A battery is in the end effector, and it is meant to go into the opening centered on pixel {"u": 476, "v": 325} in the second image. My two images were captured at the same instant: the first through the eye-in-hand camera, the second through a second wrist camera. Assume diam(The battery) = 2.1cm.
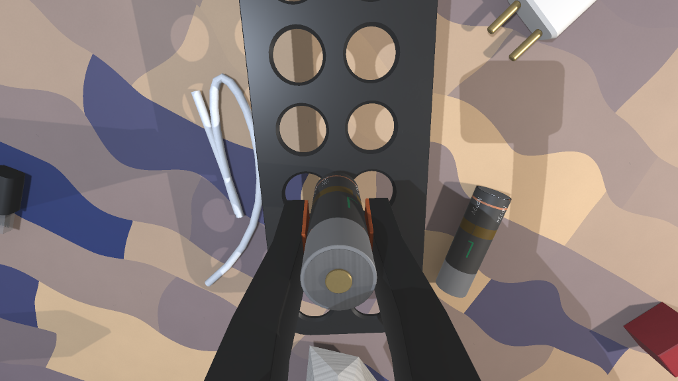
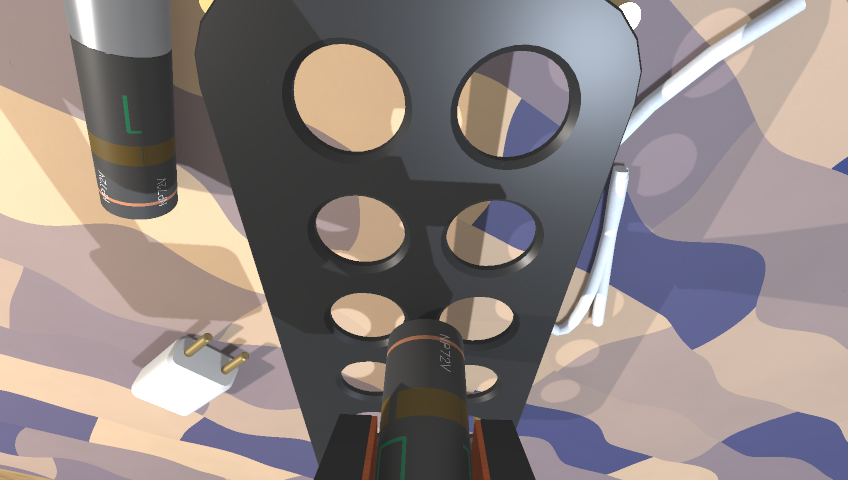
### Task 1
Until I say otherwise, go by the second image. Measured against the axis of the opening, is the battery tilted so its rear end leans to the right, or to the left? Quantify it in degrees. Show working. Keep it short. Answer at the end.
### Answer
Tip at (425, 342)
30 mm back along its center line: (424, 452)
If it were straight, that would be at (423, 452)
The difference has a component of 0.2 px to the right
At about 4.43 px/mm, that's 0.2 / 4.43 = 0.0 mm
Its rear end leans asin(0.0 / 30) = 0° that way
Answer: 0 degrees

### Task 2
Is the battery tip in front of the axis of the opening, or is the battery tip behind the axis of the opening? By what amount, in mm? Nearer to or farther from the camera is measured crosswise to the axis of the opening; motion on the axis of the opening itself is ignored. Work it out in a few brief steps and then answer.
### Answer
The second image: tip at (425, 342), opening at (476, 325)
The first image: tip at (336, 193), opening at (306, 195)
Let g be the gap along the axis, d the offset away from the second image's camera, and s the offset to the right in the second image
s ≈ -14.7 mm
In the second image it looks 3.3 mm out along the axis: 0.78 g + 0.62 d + 0.05 s = 3.3
In the first image it looks -4.1 mm out along the axis: 0.34 g - 0.87 d + 0.34 s = -4.1
Solving: g = 4.6 mm, d = 0.8 mm
Answer: 0.8 mm behind

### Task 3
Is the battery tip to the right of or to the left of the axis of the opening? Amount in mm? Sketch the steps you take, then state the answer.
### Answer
Tip at (425, 342), opening at (476, 325)
Gap along the axis ≈ 4.5 mm
Pushed straight in, it lands at (425, 329)
Its miss has a component of 51.1 px to the left
Scale that way ≈ 3.47 px/mm
Offset = 51.1 / 3.47 = 14.7 mm
Answer: 14.7 mm left
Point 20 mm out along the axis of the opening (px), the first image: (303, 211)
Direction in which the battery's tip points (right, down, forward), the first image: [-0.01, -0.33, 0.94]
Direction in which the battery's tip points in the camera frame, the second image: [0.02, -0.63, 0.78]
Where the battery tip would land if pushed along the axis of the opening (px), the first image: (336, 190)
